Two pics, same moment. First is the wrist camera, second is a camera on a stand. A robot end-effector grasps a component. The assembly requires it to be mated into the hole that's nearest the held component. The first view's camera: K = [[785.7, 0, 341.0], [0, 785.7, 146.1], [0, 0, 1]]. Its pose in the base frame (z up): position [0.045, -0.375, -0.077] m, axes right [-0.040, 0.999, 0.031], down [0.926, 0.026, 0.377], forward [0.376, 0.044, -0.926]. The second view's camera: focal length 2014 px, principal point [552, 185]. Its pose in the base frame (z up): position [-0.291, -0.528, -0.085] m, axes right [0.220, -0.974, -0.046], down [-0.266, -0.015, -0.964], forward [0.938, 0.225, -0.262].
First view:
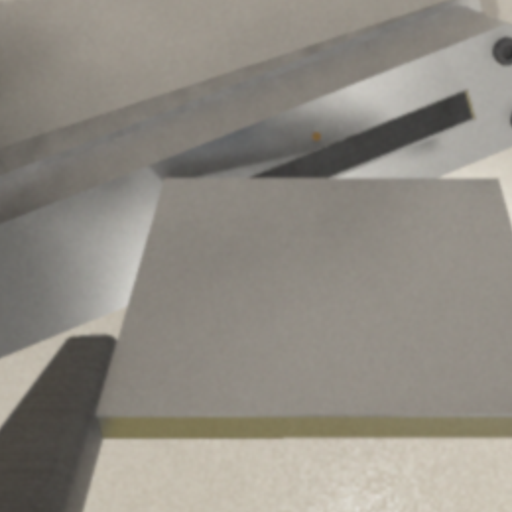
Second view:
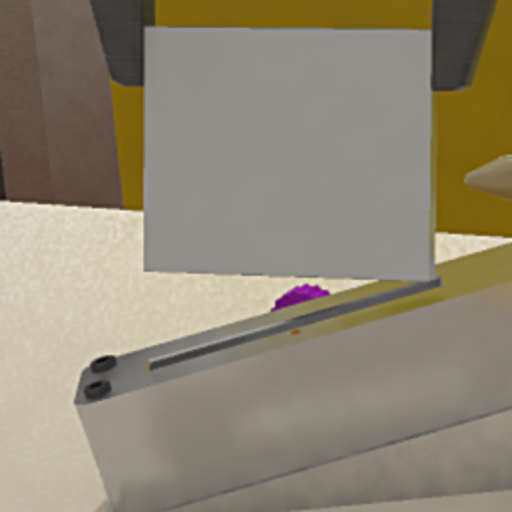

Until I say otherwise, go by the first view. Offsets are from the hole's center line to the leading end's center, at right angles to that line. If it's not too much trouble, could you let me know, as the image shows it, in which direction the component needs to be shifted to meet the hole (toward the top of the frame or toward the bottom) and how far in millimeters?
Toward the top of the frame, 1 mm

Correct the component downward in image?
No

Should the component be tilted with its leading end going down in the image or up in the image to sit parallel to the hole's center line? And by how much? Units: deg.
down, 16.5°

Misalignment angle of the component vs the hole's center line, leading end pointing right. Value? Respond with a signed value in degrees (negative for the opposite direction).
12.1

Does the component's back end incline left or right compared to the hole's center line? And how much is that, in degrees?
left, 12.1°

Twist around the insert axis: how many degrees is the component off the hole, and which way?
17.2°, clockwise

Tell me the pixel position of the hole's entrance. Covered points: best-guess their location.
[326, 163]

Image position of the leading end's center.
[332, 188]

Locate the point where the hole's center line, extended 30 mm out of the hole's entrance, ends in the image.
[361, 219]

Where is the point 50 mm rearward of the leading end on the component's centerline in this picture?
[331, 396]

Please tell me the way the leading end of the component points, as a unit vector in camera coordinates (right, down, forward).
[-0.01, -0.57, 0.82]

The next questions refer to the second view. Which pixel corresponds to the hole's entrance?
[295, 323]

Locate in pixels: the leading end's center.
[288, 275]

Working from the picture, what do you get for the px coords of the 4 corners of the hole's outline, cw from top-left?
[149, 360], [438, 276], [441, 285], [148, 370]

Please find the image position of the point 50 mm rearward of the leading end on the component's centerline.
[290, 52]

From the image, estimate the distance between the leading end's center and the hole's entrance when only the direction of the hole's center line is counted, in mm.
11 mm

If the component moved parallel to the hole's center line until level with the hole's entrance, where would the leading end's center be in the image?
[301, 319]

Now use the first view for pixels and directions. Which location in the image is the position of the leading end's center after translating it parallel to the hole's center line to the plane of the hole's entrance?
[321, 170]

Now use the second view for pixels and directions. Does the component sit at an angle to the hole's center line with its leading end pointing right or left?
left

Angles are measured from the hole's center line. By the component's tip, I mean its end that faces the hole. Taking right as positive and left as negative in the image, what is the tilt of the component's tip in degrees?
-17.8°
